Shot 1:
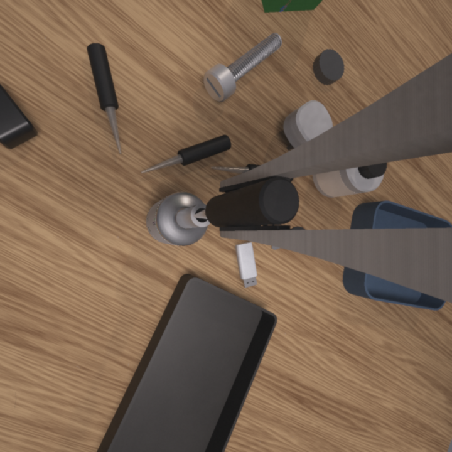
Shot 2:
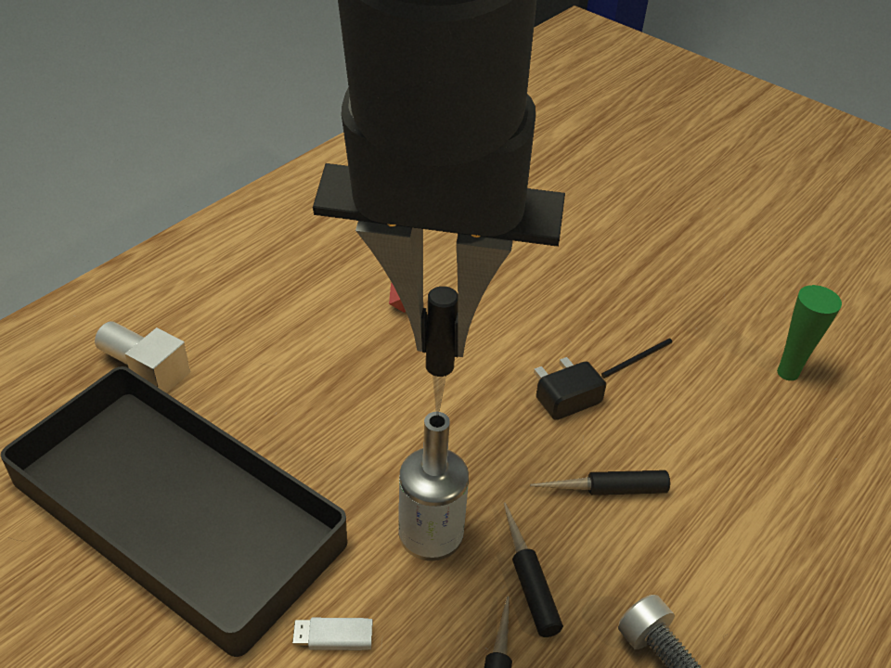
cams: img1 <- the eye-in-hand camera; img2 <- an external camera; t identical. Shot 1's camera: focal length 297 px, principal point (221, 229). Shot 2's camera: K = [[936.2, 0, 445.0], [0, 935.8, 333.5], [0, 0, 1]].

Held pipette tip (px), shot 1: (195, 216)
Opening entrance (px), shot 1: (202, 215)
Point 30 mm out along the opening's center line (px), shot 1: (219, 211)
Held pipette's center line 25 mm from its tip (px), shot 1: (209, 213)
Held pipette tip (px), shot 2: (437, 414)
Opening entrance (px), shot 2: (437, 421)
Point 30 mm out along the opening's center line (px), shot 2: (439, 384)
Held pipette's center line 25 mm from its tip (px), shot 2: (438, 385)
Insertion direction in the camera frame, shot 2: [-0.04, 0.71, 0.70]
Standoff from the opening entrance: 0 mm
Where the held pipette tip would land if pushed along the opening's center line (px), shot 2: (437, 415)
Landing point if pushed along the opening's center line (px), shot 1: (194, 216)
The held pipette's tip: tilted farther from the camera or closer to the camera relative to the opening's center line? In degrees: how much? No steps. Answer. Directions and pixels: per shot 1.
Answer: 1° closer
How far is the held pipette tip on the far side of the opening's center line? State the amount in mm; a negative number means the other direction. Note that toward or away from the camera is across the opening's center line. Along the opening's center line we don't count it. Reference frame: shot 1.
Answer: -5
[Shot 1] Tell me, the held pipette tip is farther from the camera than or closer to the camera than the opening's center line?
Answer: Closer
